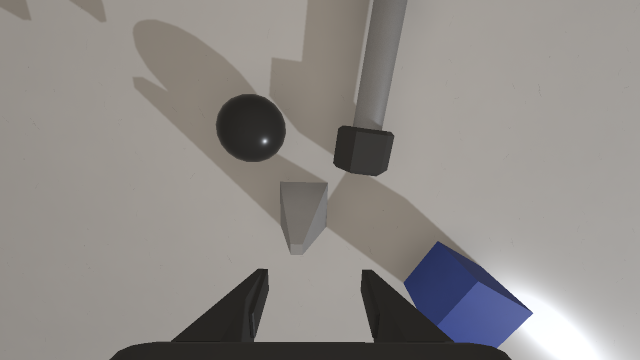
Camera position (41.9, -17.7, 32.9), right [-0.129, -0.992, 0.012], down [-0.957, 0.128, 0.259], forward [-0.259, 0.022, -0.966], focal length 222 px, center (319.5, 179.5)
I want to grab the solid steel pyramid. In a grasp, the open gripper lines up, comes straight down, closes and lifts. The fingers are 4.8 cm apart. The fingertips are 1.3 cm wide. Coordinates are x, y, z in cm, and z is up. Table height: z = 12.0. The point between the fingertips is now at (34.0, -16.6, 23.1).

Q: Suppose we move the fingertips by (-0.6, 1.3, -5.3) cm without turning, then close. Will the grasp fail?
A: No
